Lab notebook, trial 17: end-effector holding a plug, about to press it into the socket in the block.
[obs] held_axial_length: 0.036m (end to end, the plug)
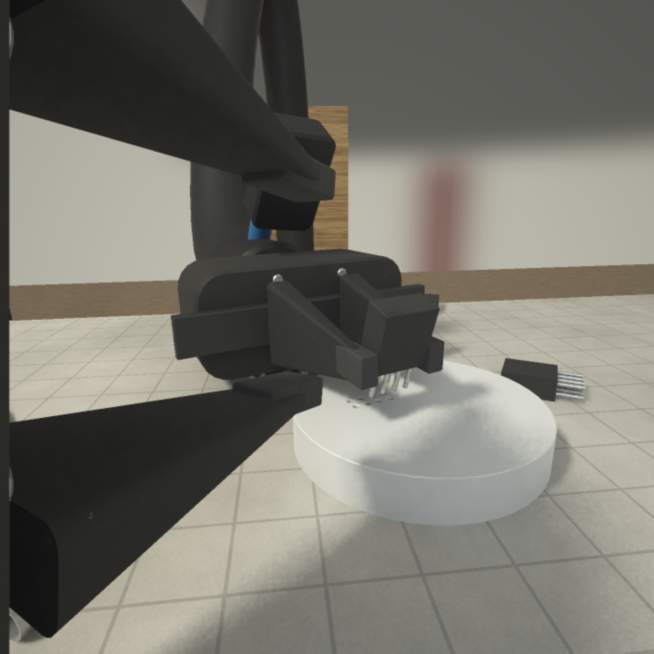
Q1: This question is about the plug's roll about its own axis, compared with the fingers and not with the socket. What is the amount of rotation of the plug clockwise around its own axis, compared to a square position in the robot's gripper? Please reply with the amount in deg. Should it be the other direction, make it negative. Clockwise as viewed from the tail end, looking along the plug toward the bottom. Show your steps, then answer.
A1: Across its bottom, its midline runs from [366, 391] to [402, 382]
Square in the fingers, that would run from [366, 391] to [402, 382]
So it's rolled about 0°
Final answer: 0
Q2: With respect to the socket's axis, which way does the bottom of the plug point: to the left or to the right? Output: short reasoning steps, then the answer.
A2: Bottom at [384, 386]
30 mm back along its center line: [400, 320]
If it were straight, that would be at [386, 310]
The difference has a component of 13.6 px to the right
At about 2.87 px/mm, that's 13.6 / 2.87 = 4.7 mm
Its tail end leans asin(4.7 / 30) = 9° that way, so its bottom points to the left
Final answer: left
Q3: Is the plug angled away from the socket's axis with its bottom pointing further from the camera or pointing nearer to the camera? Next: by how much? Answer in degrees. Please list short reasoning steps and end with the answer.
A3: If it were straight, the plug would be seen about 66° from end-on
It's seen about 51° from end-on
Its tail end leans 66 - 51 = 15° nearer to the camera, so its bottom points further from the camera
Final answer: further, 15°
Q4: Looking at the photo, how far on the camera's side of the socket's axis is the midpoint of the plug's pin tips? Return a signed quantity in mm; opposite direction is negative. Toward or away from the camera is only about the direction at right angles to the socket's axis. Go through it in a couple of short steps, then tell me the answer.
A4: Bottom at [384, 386], socket at [370, 399]
Gap along the axis ≈ 9.0 mm
Pushed straight in, it lands at [384, 408]
Its miss has a component of 8.0 px nearer to the camera
Scale that way ≈ 1.15 px/mm
Offset = 8.0 / 1.15 = 7.0 mm
Final answer: 7.0
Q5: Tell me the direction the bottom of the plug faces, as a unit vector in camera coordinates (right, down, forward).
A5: [-0.11, 0.83, 0.54]
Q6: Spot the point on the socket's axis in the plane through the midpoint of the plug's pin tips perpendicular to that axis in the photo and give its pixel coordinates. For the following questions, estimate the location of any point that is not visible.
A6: [370, 379]
